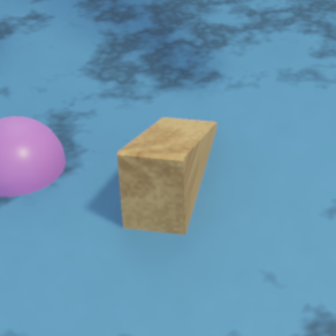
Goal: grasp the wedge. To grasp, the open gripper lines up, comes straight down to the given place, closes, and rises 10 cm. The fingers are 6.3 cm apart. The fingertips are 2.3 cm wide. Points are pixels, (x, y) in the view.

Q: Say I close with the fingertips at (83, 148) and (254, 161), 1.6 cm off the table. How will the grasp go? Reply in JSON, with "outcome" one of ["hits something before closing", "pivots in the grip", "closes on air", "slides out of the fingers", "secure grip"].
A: {"outcome": "secure grip"}
